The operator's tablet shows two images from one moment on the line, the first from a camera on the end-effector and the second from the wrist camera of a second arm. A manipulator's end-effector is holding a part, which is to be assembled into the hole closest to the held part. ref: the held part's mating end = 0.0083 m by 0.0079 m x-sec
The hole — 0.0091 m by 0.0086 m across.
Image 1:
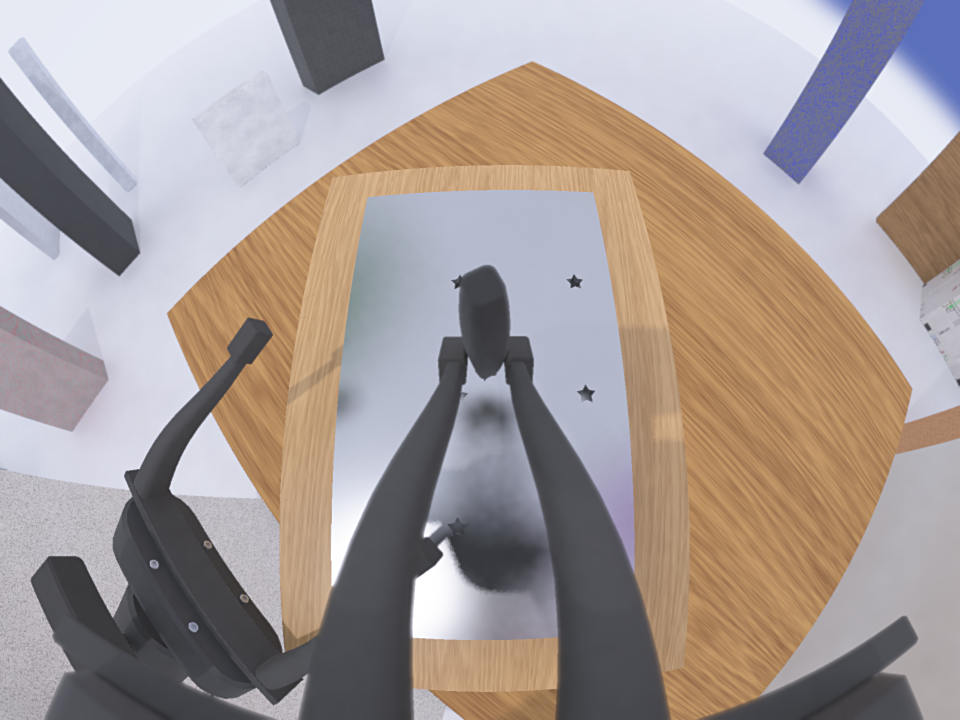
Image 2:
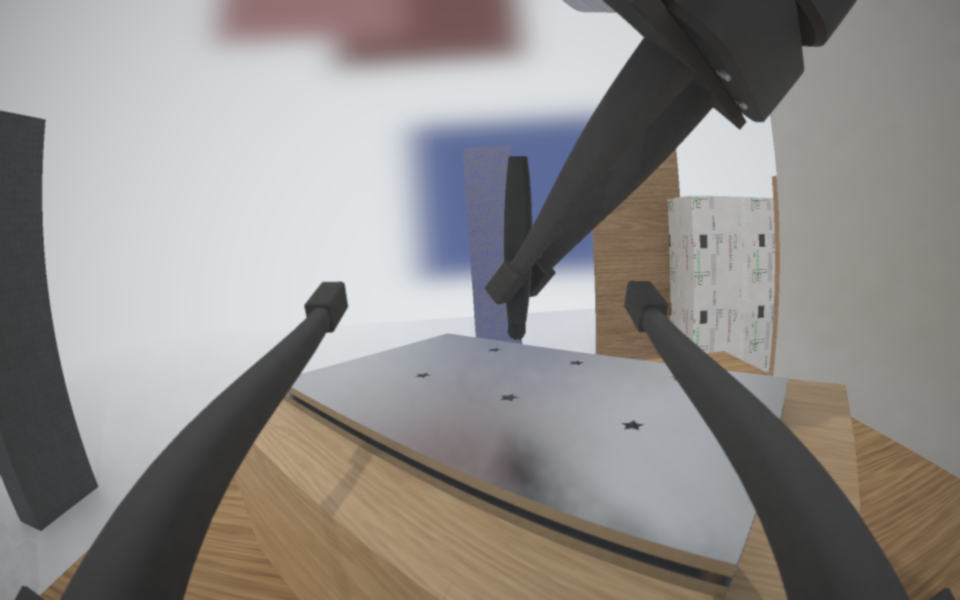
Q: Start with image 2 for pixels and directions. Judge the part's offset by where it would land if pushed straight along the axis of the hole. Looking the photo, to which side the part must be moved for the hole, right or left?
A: Left
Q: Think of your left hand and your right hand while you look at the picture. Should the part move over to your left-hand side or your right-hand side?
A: It should move over to the left-hand side.
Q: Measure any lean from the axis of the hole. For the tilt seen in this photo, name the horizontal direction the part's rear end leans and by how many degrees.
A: Right, 3.7°
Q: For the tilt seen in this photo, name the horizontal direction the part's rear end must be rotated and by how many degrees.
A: Left, 3.7°
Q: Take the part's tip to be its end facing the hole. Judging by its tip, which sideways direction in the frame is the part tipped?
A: Left
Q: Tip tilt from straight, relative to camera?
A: 2.7° away from the camera.
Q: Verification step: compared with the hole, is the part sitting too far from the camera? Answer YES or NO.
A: YES
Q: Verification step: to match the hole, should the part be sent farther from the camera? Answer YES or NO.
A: NO
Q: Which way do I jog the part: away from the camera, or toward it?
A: toward
